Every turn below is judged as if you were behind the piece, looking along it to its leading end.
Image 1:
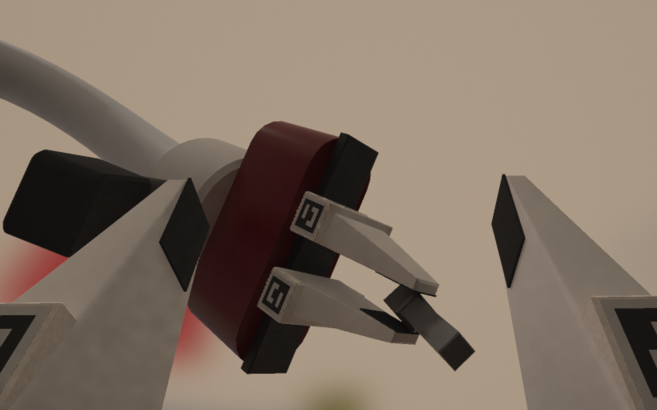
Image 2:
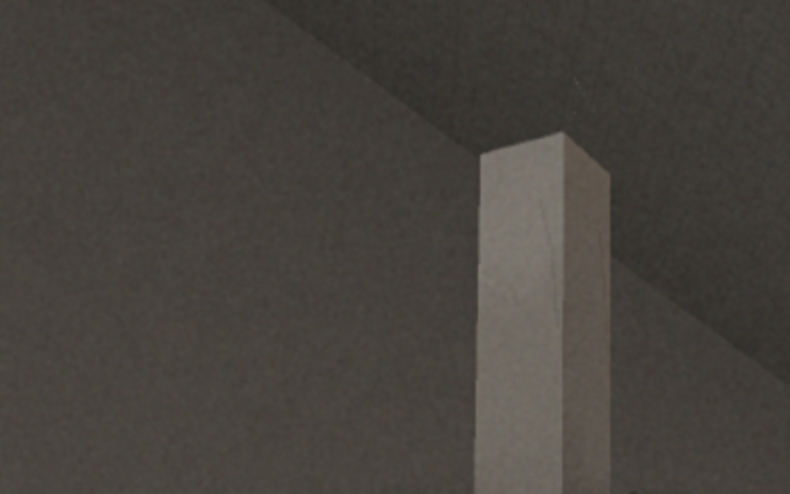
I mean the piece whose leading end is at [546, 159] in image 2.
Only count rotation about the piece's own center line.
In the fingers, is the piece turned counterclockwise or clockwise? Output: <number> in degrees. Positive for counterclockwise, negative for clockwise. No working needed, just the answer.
27

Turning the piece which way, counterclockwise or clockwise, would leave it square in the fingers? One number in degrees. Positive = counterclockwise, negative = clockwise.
-27

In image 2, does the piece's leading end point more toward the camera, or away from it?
away
